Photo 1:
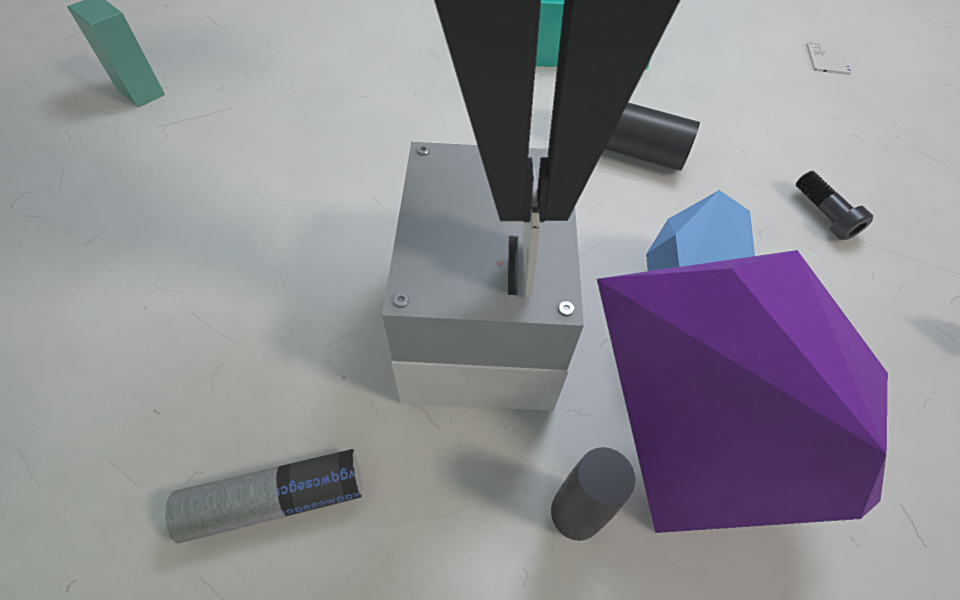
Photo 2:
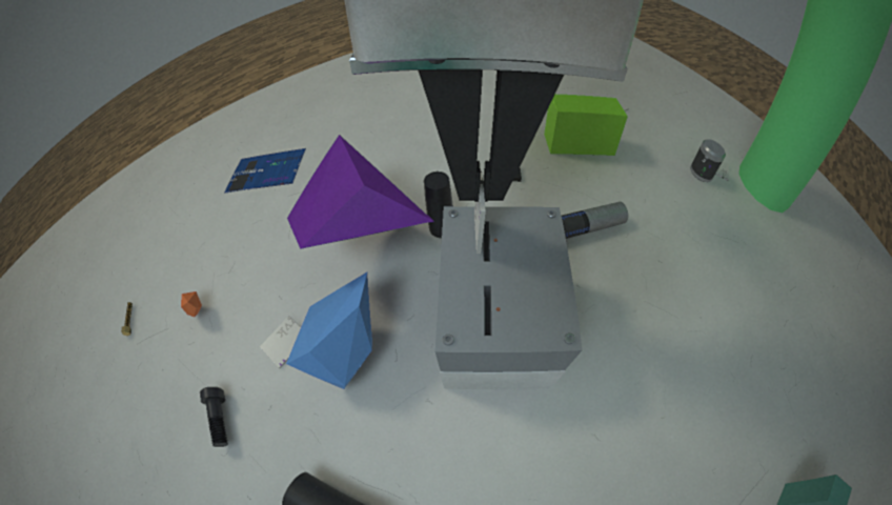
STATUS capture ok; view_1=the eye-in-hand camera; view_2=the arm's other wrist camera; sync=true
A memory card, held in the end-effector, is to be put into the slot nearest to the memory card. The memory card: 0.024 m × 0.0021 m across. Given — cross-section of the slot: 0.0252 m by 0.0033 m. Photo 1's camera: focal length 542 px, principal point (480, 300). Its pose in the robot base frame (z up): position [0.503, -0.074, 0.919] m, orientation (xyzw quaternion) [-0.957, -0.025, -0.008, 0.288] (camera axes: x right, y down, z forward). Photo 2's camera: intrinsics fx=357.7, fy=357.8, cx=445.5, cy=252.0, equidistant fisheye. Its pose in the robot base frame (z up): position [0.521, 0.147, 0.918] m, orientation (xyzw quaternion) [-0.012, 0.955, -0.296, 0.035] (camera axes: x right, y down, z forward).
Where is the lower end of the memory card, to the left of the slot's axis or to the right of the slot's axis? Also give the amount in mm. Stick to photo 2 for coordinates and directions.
left, 4.7 mm

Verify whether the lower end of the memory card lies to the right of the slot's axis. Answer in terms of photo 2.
no

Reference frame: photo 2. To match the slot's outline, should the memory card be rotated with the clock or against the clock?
with

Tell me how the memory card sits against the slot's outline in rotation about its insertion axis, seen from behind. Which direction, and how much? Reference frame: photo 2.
Counterclockwise, 2 degrees

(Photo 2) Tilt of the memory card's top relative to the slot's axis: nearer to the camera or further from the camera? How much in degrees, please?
0°

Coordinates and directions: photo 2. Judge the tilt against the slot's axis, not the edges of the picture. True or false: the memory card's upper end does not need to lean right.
true

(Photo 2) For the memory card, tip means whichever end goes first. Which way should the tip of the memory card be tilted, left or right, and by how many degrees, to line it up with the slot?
Right, 3 degrees

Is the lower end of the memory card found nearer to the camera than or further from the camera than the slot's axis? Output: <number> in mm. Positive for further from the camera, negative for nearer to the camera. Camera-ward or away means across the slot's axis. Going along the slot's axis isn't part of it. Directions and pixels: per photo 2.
2.1

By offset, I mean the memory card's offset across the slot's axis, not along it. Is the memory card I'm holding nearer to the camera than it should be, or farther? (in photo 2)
It's farther than it should be.
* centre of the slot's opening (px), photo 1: (513, 264)
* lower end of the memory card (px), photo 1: (527, 265)
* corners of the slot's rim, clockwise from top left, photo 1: (508, 235), (518, 236), (517, 294), (507, 294)
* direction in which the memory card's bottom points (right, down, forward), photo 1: [0.01, 0.56, 0.83]
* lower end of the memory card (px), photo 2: (477, 233)
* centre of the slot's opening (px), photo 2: (486, 240)
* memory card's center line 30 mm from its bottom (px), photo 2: (481, 192)
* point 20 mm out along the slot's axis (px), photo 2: (487, 214)
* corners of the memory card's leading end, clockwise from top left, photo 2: (474, 215), (478, 215), (480, 253), (476, 253)
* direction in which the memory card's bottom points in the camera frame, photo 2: [0.01, 0.56, 0.83]
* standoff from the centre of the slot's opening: 2.5 mm
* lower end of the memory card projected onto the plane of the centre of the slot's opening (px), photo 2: (477, 236)
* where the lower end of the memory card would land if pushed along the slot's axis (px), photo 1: (526, 270)

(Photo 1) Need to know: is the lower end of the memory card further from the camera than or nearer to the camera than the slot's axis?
nearer

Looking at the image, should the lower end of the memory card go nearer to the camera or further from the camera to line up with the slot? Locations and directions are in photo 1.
further

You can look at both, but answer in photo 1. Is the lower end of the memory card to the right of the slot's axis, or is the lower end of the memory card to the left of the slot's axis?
right
